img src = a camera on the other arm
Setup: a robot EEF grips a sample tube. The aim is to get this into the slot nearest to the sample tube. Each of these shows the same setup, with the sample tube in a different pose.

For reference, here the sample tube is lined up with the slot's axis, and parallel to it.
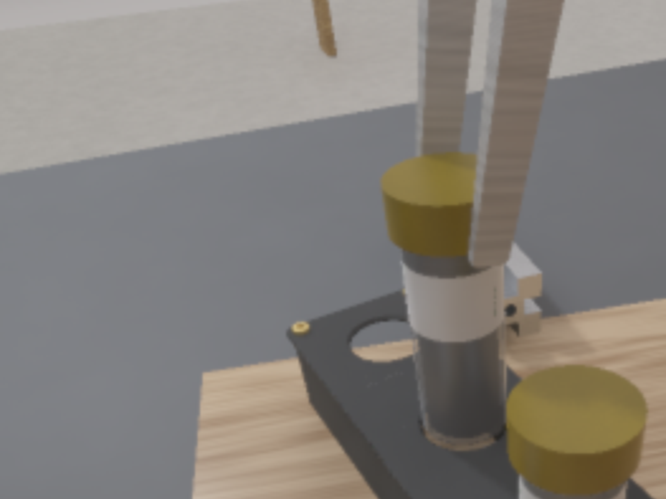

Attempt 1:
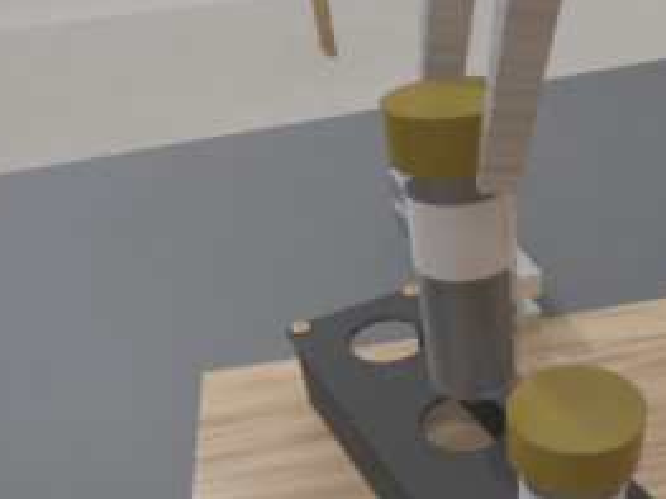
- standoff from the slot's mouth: 19.8 mm

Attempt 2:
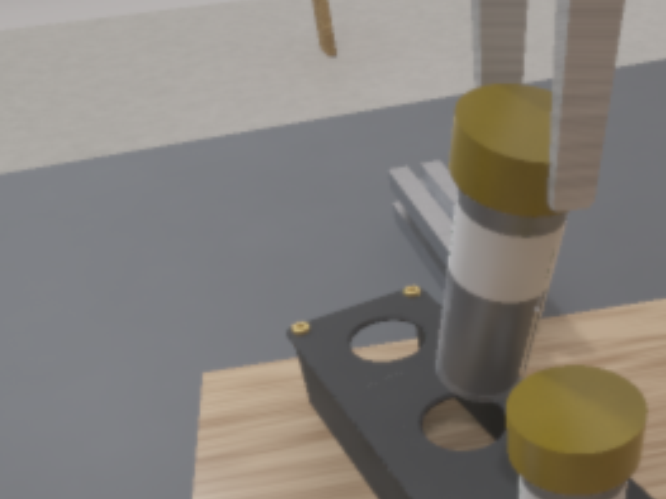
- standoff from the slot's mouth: 20.1 mm

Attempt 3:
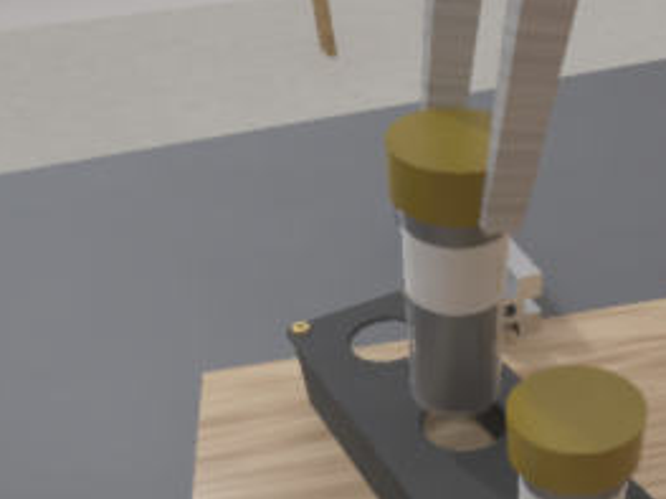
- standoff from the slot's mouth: 13.2 mm
